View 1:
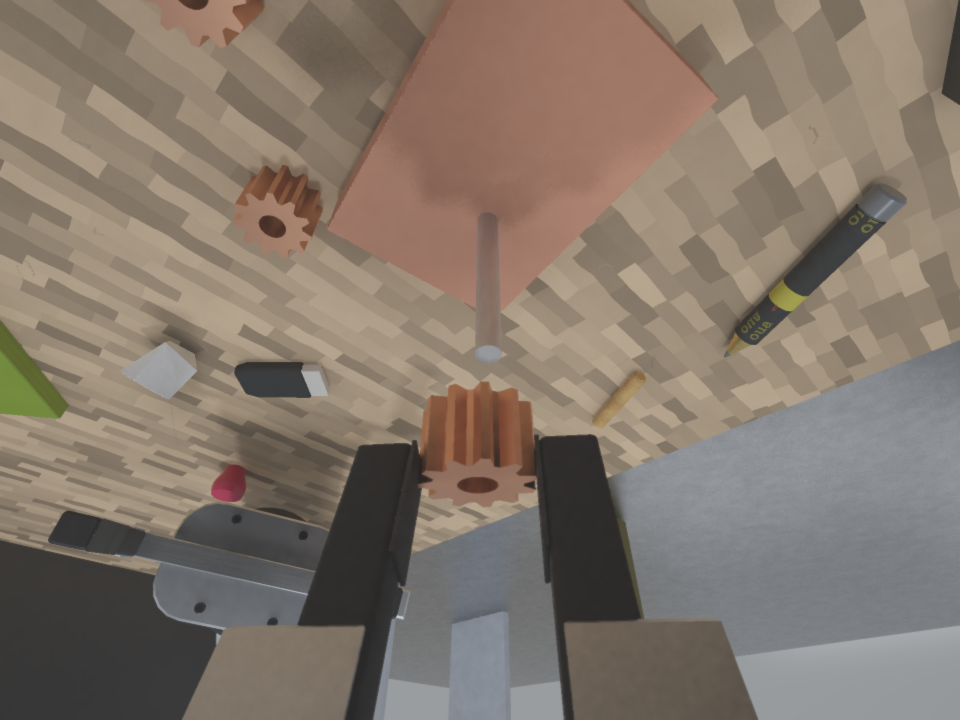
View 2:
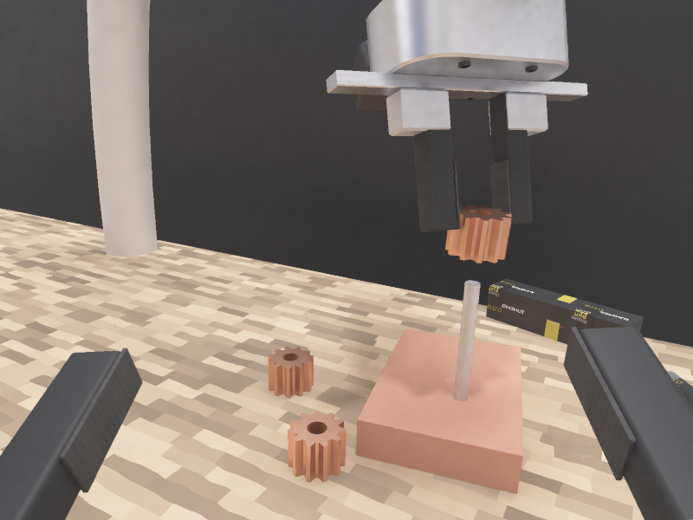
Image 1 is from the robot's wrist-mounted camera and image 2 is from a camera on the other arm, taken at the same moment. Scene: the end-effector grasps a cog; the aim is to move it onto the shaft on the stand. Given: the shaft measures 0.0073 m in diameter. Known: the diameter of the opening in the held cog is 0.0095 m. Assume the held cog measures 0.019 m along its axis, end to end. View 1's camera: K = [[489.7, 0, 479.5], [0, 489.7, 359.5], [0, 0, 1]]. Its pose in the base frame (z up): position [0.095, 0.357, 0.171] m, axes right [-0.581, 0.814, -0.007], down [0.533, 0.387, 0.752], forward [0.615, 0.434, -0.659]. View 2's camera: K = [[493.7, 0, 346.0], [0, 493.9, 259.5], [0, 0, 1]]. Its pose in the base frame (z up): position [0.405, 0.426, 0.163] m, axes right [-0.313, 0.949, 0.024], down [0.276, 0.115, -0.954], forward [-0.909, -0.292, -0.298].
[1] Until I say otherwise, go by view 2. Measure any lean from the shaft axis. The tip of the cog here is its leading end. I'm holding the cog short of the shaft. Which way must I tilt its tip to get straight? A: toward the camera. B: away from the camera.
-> A
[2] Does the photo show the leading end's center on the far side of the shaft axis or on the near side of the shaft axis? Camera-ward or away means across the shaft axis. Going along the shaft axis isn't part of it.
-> near side
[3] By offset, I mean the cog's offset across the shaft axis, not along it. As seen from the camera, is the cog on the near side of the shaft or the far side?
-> near
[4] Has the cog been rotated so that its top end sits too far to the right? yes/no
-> yes
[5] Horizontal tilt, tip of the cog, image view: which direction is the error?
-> Left
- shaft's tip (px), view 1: (488, 354)
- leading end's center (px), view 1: (477, 412)
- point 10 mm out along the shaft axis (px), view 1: (488, 384)
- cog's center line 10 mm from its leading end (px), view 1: (477, 448)
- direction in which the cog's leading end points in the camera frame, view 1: [0.00, -0.80, 0.61]
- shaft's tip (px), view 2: (472, 283)
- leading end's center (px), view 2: (475, 252)
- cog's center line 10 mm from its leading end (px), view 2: (478, 232)
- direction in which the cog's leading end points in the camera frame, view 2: [-0.05, 0.93, 0.36]
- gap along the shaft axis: 16.4 mm
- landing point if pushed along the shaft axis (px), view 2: (471, 285)
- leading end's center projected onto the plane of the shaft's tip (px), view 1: (478, 362)
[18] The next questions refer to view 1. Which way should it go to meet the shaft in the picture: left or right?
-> Right
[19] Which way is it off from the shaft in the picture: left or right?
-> Left
